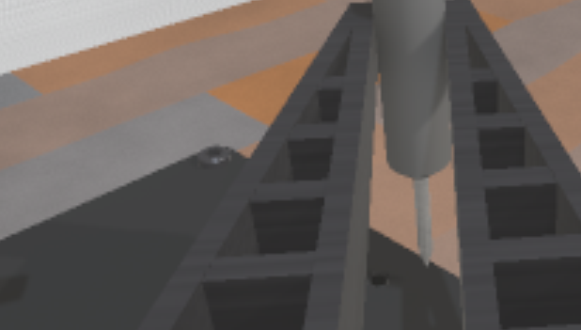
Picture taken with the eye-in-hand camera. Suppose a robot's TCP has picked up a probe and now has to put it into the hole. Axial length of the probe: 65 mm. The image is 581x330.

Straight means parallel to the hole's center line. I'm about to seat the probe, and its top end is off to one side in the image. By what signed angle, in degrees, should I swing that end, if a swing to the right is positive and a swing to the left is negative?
4°

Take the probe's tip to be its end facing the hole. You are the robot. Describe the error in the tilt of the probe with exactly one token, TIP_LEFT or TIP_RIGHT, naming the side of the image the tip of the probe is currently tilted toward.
TIP_RIGHT

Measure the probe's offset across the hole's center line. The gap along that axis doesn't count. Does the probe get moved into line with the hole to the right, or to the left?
left

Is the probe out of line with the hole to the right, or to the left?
right

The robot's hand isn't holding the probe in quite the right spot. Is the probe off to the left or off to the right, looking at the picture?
It's off to the right.

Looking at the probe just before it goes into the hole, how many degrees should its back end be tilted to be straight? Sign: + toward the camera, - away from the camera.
-7°

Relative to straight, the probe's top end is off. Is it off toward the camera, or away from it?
toward

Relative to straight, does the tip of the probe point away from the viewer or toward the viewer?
away

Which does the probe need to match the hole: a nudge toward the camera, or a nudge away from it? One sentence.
It needs a nudge away from the camera.

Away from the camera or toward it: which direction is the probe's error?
Toward the camera.

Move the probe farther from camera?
Yes
